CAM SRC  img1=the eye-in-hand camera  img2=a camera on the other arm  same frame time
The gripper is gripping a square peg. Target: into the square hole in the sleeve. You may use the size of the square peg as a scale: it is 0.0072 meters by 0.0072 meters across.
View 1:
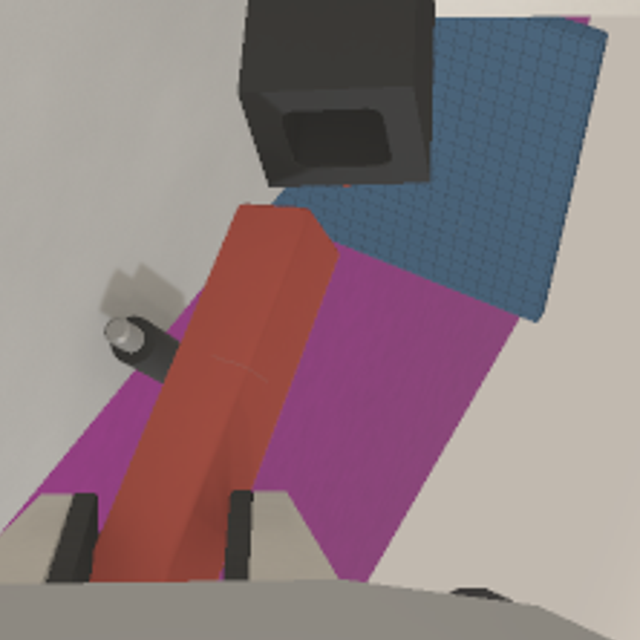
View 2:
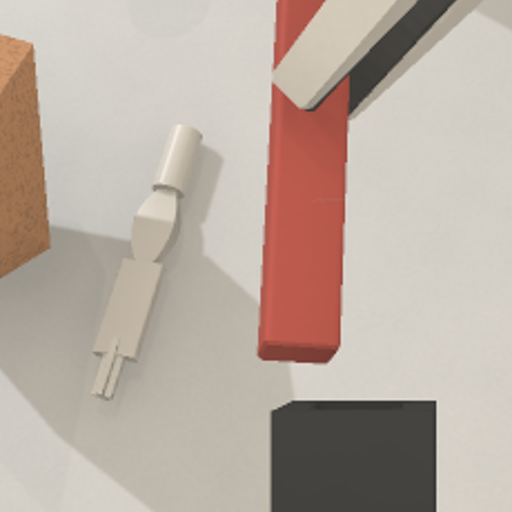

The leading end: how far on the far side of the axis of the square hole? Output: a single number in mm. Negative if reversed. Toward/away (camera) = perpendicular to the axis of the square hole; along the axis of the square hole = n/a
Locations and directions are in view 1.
+7.0
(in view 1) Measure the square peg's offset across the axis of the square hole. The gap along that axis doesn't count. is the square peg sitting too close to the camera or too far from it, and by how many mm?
too far from the camera, 7.0 mm
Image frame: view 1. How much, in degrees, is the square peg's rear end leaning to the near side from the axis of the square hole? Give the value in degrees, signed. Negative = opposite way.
-3
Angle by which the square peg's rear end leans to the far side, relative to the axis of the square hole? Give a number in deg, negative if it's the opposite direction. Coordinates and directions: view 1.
+3
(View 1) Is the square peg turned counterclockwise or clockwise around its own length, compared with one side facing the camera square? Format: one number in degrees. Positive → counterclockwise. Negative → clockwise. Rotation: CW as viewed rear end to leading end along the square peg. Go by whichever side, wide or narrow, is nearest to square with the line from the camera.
+35
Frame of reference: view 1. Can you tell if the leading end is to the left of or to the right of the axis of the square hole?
left
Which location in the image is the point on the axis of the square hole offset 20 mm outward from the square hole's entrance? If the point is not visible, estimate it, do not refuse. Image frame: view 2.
x=358, y=187
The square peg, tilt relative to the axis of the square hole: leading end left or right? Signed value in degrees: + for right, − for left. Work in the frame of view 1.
+15
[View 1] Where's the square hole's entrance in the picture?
x=337, y=139
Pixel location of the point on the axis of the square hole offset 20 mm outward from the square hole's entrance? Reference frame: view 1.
x=322, y=361
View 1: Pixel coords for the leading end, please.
x=290, y=227
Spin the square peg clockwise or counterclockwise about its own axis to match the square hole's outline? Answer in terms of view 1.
clockwise
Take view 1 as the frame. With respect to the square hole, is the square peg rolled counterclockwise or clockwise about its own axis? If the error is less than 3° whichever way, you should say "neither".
counterclockwise
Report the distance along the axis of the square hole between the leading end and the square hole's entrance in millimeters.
4.5 mm
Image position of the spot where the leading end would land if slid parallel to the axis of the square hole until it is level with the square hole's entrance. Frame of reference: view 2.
x=297, y=402
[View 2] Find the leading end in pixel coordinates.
x=297, y=354
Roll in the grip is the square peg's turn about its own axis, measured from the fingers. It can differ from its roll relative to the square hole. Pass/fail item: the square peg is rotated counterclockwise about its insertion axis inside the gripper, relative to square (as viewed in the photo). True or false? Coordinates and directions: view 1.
True
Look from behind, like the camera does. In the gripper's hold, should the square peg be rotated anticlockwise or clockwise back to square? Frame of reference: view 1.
It should be rotated clockwise by 25 degrees.
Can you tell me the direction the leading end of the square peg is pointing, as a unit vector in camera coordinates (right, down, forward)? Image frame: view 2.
[-0.01, 0.96, -0.27]
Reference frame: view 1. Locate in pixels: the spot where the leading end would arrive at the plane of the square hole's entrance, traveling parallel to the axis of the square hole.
x=293, y=182
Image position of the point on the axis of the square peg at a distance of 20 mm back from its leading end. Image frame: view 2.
x=306, y=160
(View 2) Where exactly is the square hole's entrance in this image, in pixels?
x=358, y=405
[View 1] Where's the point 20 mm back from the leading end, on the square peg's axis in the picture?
x=205, y=441
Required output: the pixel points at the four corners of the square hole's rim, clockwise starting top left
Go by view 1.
x=279, y=112, x=380, y=108, x=392, y=165, x=296, y=168
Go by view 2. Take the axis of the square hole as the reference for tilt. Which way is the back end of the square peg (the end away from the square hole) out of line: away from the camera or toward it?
Away from the camera
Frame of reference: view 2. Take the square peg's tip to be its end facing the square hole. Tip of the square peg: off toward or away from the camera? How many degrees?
Toward, 15°
